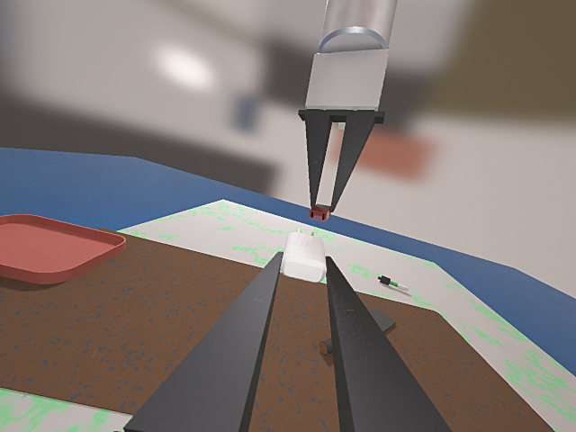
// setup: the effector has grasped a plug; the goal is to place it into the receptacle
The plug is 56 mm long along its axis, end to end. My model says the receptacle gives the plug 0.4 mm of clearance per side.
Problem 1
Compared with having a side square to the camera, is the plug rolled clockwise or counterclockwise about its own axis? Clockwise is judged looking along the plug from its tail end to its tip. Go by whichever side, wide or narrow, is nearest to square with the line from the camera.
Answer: Clockwise
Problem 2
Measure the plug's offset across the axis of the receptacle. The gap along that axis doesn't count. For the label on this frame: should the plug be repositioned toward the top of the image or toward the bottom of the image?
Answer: Top
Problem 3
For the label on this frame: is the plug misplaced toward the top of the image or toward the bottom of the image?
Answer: Bottom
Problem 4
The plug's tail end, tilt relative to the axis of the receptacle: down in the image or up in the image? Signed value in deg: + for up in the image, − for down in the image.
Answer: -4
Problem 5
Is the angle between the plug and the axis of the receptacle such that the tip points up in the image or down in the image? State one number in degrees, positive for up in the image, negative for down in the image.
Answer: 4
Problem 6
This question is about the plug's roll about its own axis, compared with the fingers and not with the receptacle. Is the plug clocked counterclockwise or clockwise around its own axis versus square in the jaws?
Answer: Clockwise
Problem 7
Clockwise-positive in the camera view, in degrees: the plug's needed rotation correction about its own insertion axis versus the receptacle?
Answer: -8°
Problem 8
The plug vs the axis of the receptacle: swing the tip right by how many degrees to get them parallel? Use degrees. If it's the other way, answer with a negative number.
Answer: 16
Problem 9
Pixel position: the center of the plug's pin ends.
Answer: (304, 233)
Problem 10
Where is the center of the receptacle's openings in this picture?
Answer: (317, 215)
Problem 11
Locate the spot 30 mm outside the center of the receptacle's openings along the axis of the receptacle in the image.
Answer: (309, 224)
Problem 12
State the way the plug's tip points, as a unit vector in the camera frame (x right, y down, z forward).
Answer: [0.10, -0.36, 0.93]
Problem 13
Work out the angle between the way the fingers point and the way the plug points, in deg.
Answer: 0
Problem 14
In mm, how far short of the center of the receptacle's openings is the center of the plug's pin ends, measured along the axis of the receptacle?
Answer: Can't tell exactly from this far: roughly 42 to 66 mm. A closer look would help.
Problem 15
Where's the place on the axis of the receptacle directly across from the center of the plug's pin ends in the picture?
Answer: (304, 230)
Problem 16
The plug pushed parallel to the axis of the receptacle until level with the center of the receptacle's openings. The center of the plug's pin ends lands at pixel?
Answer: (317, 218)
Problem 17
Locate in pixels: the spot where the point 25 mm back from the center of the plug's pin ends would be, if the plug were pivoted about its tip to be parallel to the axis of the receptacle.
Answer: (295, 244)
